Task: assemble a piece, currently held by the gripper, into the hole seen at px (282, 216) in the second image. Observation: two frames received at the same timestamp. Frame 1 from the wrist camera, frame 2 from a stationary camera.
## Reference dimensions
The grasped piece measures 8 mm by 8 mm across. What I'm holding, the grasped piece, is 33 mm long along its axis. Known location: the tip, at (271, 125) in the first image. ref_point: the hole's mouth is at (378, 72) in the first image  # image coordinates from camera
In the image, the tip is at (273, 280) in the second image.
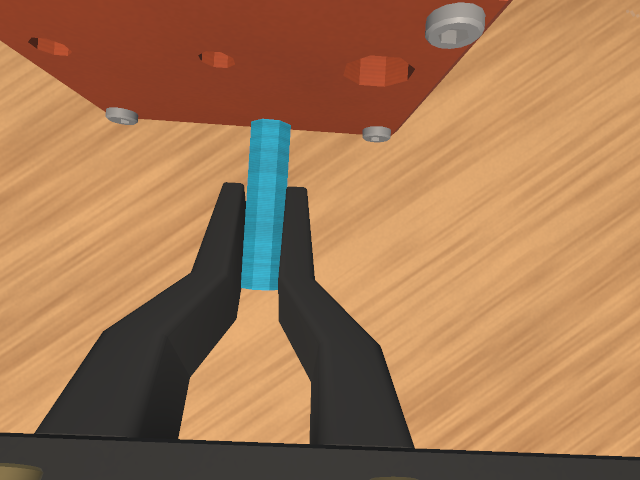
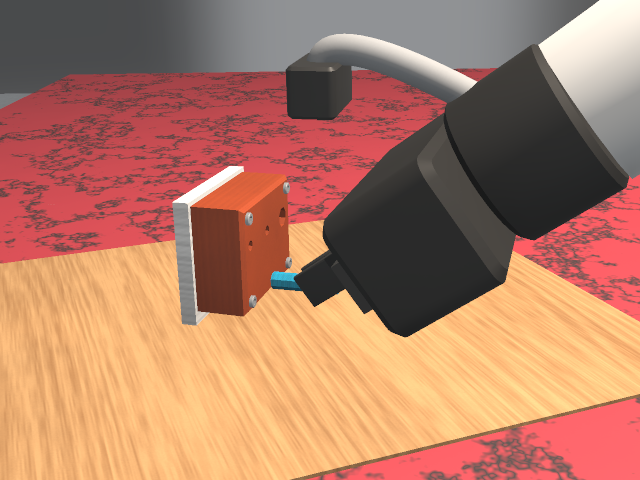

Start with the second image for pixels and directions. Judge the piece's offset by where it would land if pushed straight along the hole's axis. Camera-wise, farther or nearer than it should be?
Nearer
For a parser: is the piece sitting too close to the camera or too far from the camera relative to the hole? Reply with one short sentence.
It is too close to the camera.
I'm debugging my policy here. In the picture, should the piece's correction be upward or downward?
Upward
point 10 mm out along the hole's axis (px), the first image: (373, 145)
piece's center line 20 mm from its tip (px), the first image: (265, 222)
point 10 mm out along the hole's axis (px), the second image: (301, 218)
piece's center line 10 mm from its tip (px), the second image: (292, 281)
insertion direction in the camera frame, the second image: [-0.96, -0.08, 0.28]
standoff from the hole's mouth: 0 mm
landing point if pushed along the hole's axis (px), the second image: (273, 280)
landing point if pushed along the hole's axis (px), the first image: (271, 124)
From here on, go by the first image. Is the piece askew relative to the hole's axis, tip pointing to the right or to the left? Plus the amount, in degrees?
0°
